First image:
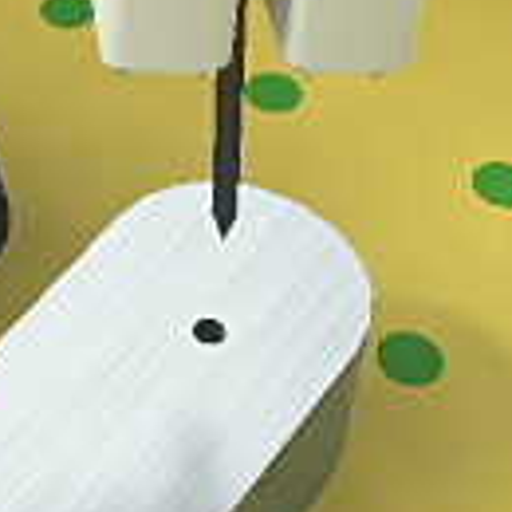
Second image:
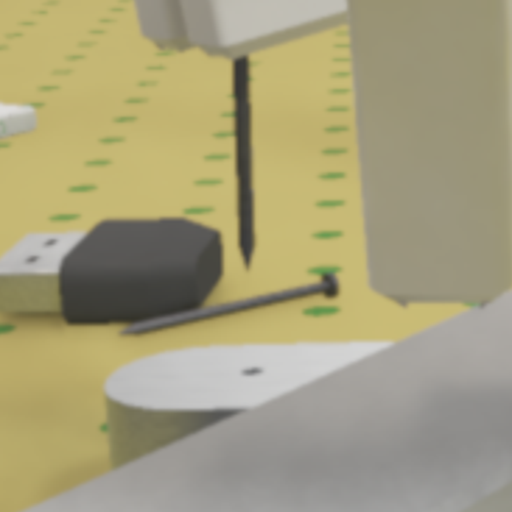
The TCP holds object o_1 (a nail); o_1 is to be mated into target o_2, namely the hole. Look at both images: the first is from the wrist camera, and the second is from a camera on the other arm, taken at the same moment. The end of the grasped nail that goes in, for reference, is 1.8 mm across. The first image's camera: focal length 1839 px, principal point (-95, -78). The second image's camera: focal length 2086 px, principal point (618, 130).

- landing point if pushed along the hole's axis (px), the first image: (212, 334)
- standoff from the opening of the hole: 11.0 mm
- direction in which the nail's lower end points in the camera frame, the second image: [-0.01, 0.97, 0.23]
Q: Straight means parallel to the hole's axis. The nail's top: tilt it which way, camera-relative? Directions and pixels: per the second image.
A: Away from the camera.
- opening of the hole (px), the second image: (252, 371)
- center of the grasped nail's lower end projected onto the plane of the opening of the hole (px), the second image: (254, 370)
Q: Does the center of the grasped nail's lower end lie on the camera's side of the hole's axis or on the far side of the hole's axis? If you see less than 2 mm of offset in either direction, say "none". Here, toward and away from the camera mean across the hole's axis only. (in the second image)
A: none
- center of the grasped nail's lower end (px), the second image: (247, 270)
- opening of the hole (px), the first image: (209, 331)
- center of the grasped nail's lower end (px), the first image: (223, 238)
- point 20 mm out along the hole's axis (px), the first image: (230, 147)
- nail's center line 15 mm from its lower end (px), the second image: (243, 132)
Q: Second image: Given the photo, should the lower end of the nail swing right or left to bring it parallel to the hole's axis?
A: right
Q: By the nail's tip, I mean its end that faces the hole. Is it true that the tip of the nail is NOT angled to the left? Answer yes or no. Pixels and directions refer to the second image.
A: no
